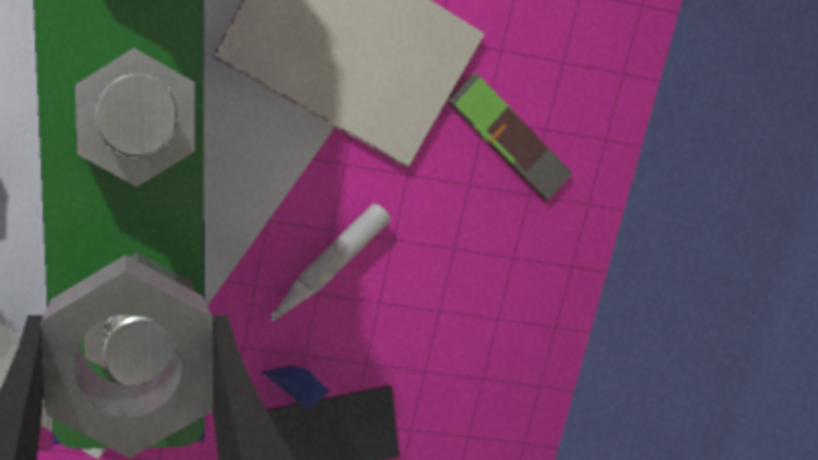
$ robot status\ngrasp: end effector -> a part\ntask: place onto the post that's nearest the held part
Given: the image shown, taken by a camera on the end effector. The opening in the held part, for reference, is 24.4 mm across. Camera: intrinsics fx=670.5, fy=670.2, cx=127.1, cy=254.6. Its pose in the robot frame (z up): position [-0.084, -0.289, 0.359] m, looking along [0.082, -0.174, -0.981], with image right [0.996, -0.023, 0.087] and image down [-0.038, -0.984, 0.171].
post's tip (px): [141, 354]
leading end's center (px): [127, 339]
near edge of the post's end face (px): [140, 319]
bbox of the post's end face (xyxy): [105, 319, 177, 389]
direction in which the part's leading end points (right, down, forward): [0.00, -0.17, 0.98]
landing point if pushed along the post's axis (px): [127, 313]

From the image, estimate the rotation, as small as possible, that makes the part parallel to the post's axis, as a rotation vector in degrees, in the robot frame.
[0, 0, 0]

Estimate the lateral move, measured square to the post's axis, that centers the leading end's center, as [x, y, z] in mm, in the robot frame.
[3.8, -12.8, 0.3]

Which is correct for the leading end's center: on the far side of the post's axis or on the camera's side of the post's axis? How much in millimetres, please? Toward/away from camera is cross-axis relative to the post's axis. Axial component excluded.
camera's side, 12.9 mm

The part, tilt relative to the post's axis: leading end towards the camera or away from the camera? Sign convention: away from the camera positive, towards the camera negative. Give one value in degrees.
0
